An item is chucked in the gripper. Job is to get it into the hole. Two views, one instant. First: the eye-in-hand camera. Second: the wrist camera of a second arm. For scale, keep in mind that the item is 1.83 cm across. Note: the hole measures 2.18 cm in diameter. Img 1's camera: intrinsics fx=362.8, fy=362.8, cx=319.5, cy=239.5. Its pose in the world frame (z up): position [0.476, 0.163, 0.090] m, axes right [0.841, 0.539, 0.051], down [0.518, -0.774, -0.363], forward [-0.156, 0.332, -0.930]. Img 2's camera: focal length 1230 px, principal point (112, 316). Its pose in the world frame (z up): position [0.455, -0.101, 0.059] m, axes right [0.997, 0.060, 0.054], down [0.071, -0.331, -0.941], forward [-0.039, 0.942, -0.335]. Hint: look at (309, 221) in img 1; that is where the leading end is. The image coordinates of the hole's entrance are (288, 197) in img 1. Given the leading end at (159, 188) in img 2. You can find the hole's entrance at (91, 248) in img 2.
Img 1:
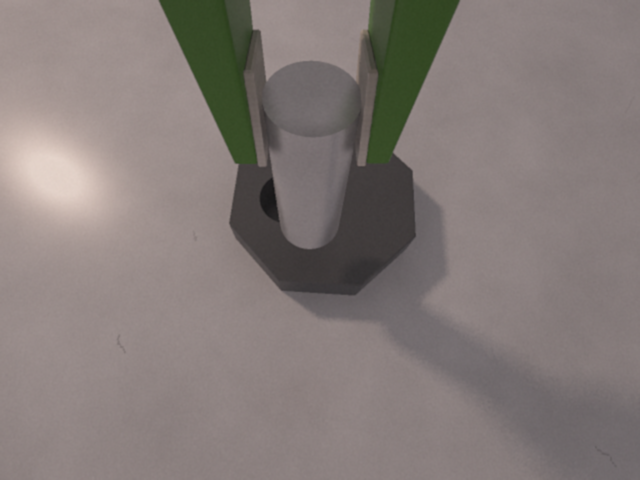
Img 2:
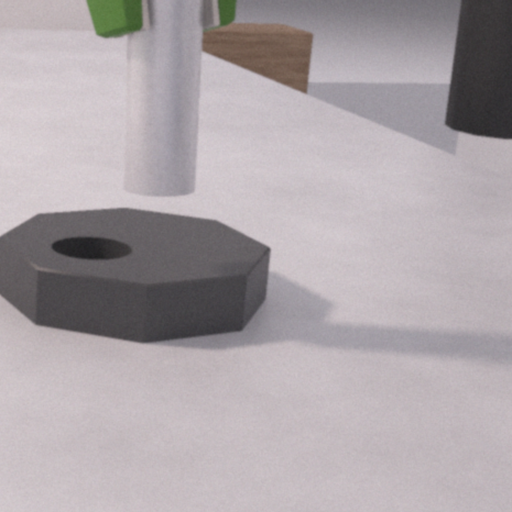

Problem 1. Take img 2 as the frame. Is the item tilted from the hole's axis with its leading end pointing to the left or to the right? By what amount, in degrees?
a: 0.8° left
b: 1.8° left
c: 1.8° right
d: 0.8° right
c

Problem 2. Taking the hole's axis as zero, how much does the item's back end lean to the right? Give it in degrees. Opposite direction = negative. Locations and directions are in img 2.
-1.8

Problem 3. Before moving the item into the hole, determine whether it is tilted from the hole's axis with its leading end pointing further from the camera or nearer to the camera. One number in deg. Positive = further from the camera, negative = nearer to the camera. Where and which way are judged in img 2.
-1.2

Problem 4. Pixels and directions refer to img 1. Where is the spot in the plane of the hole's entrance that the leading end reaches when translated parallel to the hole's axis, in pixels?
(308, 244)

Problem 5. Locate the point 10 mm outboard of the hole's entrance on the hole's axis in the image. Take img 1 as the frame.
(287, 184)

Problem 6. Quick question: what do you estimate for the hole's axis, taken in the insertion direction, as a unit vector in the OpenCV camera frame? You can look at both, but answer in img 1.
[-0.05, 0.36, 0.93]

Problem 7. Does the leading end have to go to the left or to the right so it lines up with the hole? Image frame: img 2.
Left

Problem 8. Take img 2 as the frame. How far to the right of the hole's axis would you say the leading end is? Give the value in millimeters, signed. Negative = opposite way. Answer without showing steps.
16.6

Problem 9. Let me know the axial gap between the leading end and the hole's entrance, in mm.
20.3 mm

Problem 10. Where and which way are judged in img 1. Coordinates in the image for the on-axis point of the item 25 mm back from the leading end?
(310, 177)

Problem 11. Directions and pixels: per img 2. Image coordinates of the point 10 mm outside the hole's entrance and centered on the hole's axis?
(93, 211)

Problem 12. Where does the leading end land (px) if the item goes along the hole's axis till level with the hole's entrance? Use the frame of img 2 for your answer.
(153, 265)

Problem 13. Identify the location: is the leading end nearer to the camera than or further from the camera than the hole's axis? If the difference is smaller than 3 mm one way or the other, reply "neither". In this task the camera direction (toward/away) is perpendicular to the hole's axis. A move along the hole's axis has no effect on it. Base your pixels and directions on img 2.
Nearer

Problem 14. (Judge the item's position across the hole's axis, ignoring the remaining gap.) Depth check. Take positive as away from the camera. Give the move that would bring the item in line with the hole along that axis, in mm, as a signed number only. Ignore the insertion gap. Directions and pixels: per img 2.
+12.3

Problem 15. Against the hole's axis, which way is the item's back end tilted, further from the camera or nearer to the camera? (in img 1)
Further

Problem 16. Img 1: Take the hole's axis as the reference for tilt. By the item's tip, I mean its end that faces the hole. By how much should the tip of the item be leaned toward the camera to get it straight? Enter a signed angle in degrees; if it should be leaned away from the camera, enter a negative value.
-2.0°
